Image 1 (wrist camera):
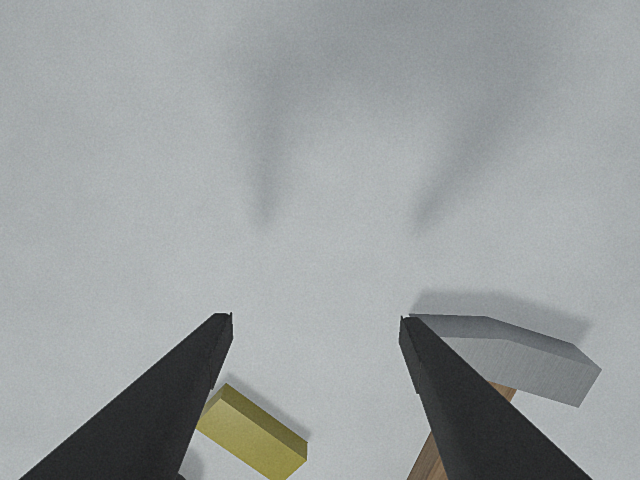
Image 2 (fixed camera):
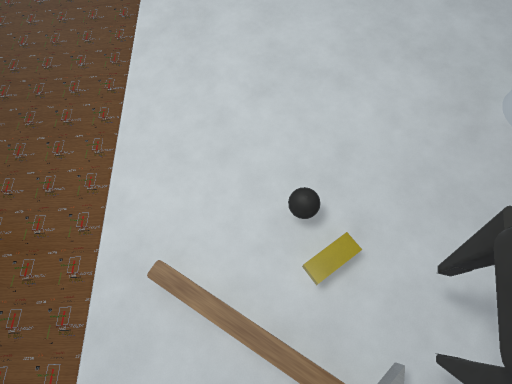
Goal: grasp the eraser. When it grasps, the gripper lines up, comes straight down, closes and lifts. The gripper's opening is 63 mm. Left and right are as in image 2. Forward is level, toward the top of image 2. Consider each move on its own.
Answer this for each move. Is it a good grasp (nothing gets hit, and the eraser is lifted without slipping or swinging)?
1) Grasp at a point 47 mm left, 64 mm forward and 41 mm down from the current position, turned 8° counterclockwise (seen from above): No
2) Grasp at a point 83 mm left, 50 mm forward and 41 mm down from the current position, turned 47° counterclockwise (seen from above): Yes
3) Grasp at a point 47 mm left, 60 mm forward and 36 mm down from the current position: No
